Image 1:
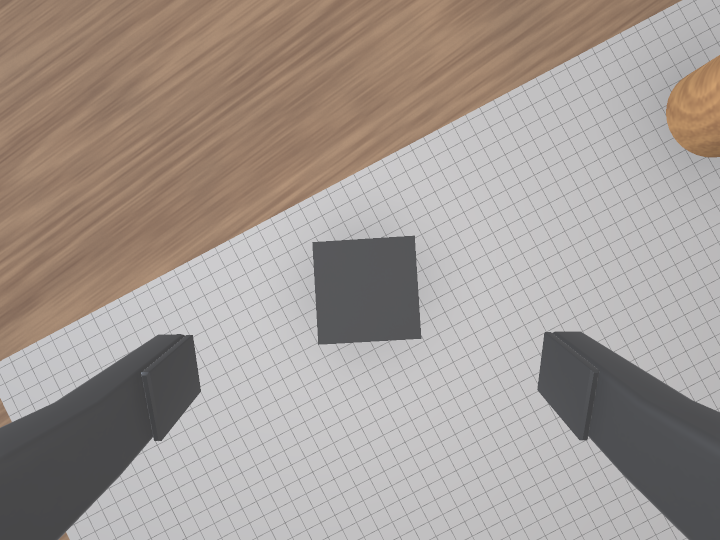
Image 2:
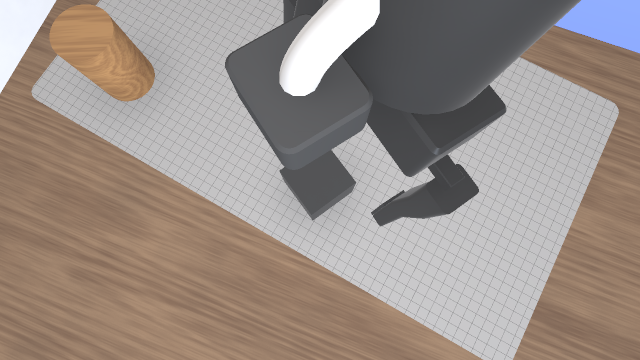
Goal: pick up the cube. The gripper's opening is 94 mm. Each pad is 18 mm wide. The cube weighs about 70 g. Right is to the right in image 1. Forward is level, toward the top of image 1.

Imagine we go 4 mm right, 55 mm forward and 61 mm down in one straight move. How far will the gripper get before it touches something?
All the way
